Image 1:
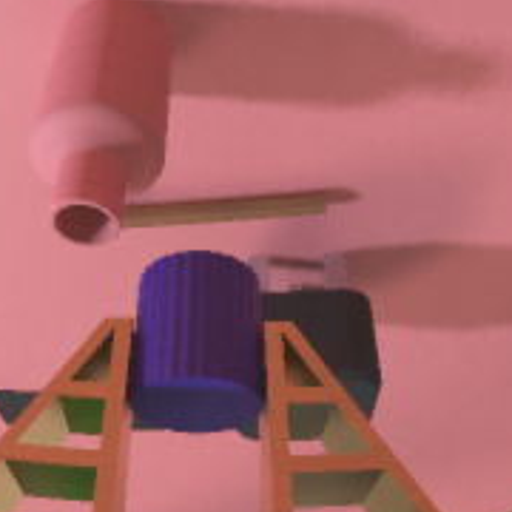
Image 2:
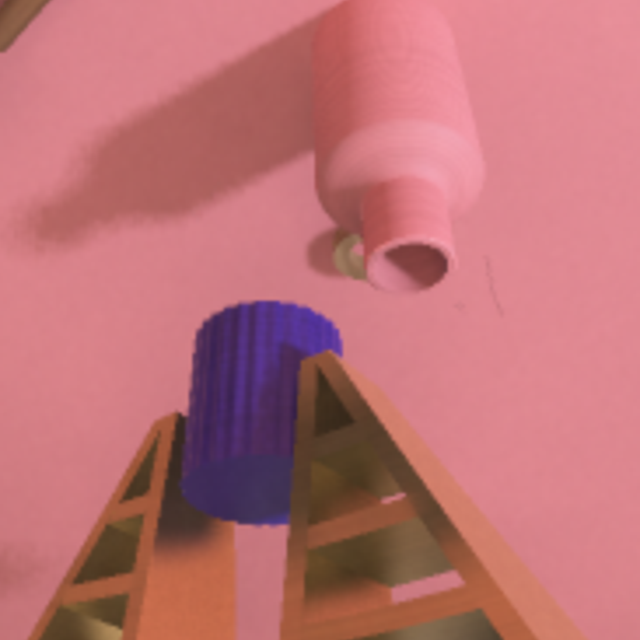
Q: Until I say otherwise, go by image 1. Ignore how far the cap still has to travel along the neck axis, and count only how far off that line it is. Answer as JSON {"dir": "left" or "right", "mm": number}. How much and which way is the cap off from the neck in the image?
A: {"dir": "right", "mm": 20.2}
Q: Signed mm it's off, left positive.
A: -20.2 mm
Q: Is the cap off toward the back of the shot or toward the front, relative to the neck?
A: Toward the back
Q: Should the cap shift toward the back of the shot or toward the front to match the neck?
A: Toward the front
